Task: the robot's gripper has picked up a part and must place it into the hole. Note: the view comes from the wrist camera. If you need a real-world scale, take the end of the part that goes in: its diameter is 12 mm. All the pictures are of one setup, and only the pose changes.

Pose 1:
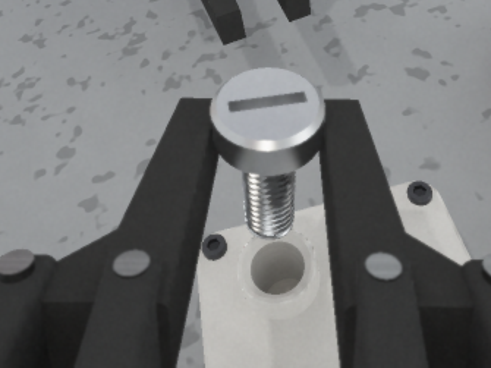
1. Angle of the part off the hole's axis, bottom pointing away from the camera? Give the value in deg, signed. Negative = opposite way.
0

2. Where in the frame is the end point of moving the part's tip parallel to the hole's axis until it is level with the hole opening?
(277, 245)

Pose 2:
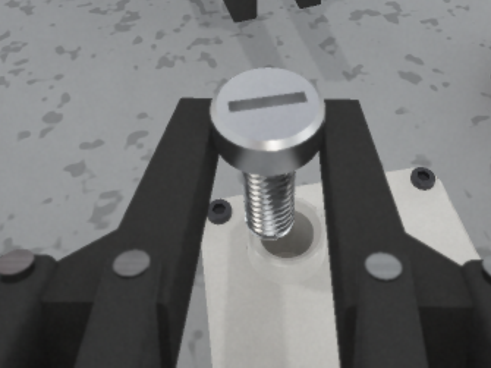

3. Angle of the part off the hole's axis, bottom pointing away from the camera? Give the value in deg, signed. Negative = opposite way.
0

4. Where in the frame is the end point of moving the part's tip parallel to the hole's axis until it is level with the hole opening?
(269, 234)
